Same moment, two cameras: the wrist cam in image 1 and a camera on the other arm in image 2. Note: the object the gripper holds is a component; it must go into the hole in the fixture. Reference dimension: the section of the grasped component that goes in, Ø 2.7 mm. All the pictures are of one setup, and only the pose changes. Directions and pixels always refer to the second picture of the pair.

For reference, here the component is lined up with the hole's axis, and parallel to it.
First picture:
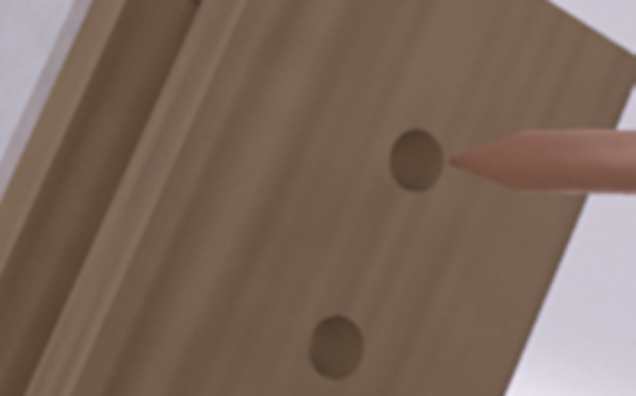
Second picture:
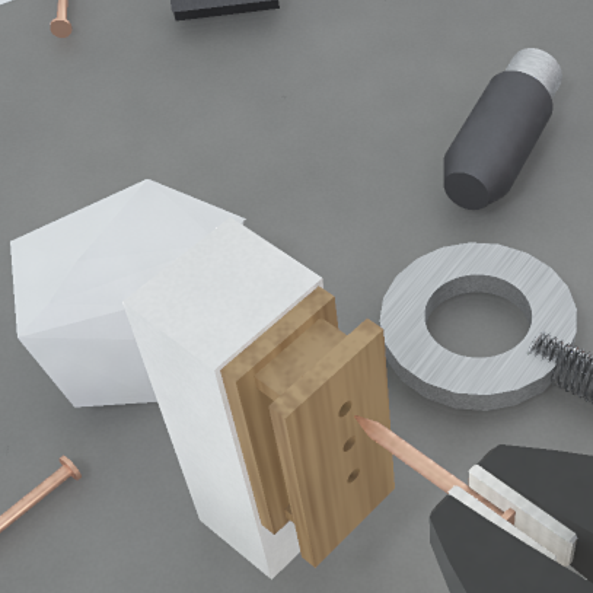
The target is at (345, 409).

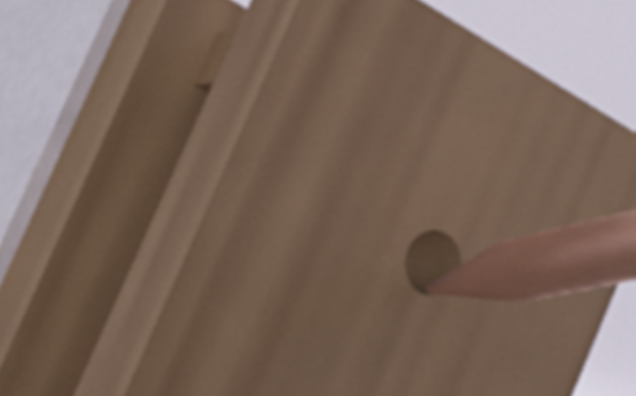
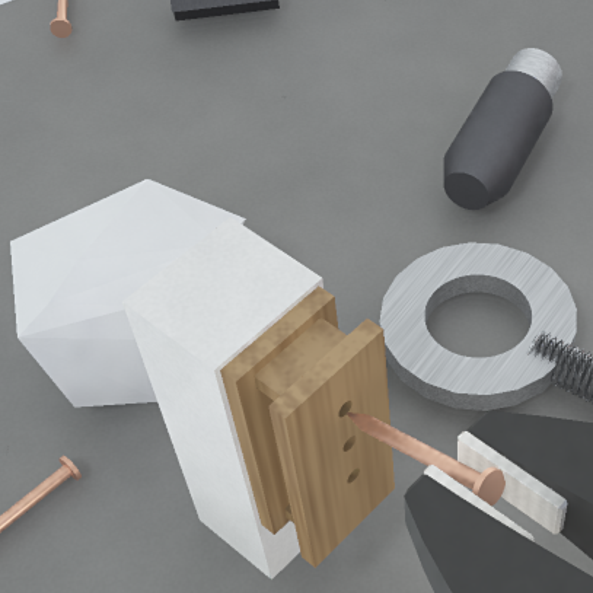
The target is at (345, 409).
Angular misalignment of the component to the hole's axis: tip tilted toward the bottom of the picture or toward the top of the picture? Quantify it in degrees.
Down, 6°
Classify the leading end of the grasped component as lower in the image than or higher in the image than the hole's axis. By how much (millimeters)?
0 mm
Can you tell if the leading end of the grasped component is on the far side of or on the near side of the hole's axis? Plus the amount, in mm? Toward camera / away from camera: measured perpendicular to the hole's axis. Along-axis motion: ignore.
Far side, 1 mm
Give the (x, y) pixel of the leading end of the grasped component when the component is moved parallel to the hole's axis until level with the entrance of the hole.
(346, 412)
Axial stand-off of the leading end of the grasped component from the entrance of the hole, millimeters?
0 mm

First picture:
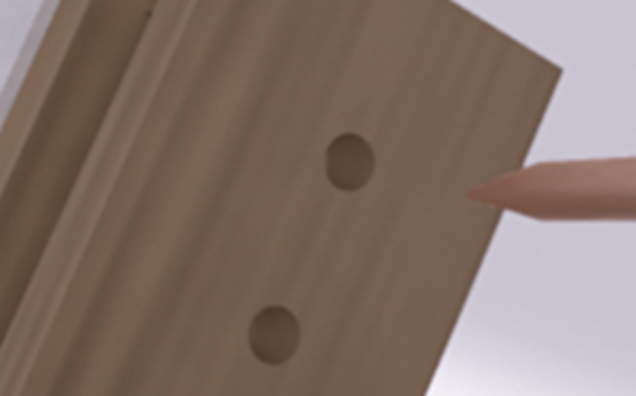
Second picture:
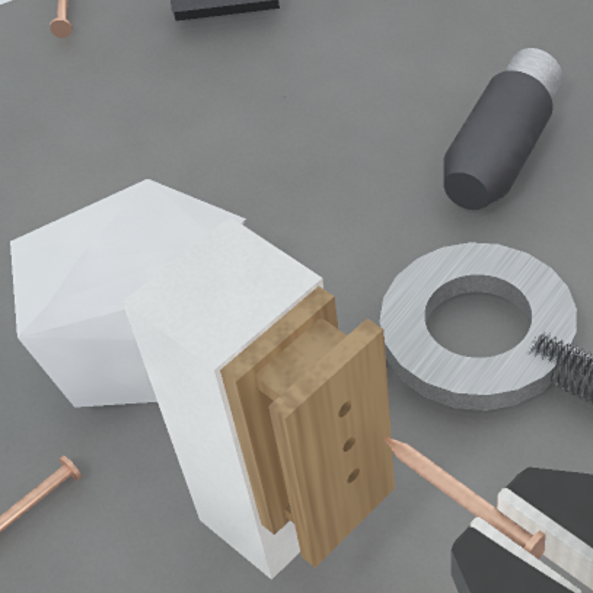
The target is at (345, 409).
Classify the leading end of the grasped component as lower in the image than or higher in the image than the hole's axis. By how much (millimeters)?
0 mm
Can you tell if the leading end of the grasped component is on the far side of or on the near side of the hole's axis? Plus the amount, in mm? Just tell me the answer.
Far side, 1 mm
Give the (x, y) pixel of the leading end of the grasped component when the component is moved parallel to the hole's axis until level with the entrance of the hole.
(348, 411)
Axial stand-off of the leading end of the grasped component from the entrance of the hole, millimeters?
8 mm

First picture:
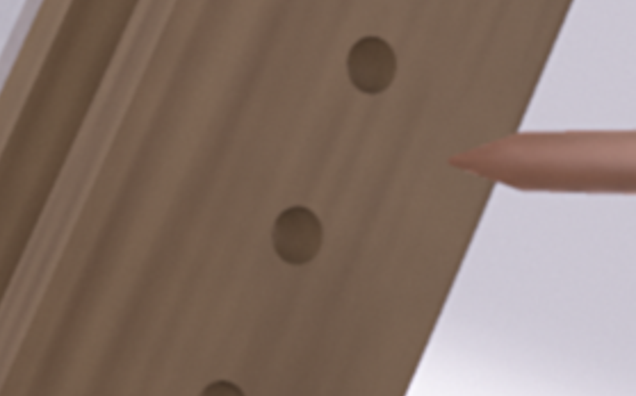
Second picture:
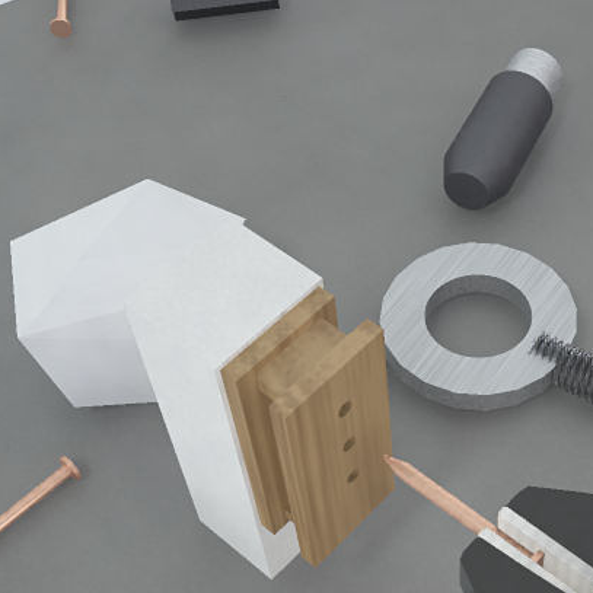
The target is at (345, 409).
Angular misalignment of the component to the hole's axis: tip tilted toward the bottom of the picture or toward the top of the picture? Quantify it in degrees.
0°
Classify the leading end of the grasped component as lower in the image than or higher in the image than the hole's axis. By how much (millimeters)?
Lower, 2 mm
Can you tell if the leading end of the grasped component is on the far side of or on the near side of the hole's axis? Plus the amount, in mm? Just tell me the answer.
Far side, 5 mm
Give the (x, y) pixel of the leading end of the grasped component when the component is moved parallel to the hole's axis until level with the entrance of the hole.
(347, 429)
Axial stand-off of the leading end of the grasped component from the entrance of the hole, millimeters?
8 mm

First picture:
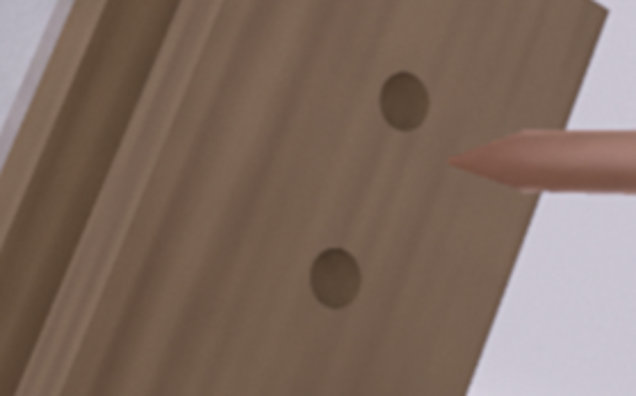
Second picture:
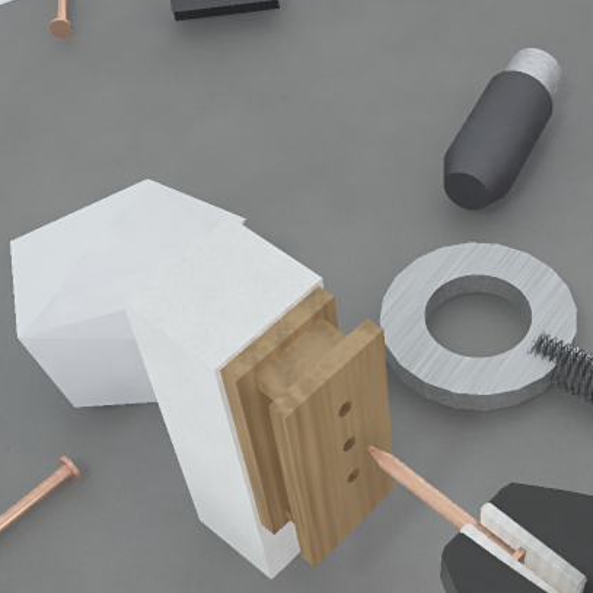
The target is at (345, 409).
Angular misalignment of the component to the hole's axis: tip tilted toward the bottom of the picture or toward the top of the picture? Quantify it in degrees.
Up, 2°
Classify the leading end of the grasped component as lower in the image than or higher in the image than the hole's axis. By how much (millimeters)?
Lower, 3 mm
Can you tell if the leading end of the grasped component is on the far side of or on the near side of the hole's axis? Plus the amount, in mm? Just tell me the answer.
Far side, 3 mm
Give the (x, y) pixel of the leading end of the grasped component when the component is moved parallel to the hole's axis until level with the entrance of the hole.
(342, 428)
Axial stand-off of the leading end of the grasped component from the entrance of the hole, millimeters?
5 mm

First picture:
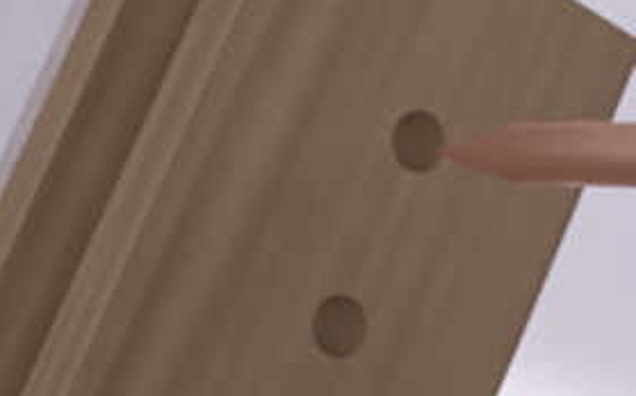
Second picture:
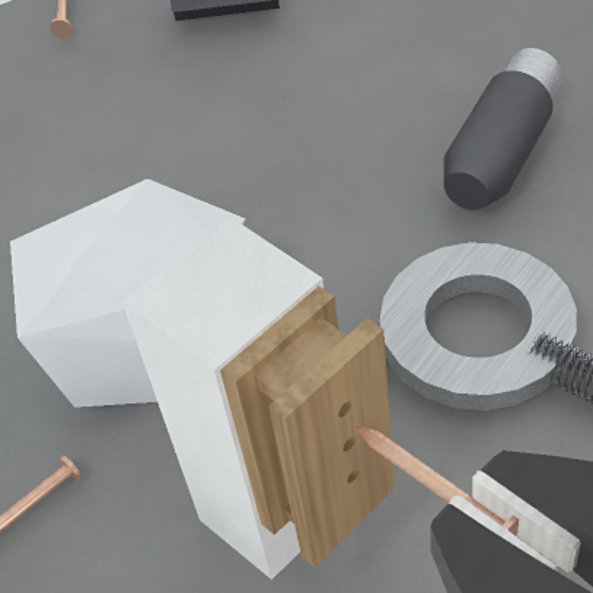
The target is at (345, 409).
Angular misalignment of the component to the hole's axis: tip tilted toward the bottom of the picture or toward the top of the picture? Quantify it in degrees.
0°
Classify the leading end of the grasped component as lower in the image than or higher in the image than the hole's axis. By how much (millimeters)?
Lower, 1 mm
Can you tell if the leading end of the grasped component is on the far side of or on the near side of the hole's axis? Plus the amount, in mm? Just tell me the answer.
Far side, 1 mm
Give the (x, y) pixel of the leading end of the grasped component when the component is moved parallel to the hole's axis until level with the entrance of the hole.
(342, 415)
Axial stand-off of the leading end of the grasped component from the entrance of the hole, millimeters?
3 mm
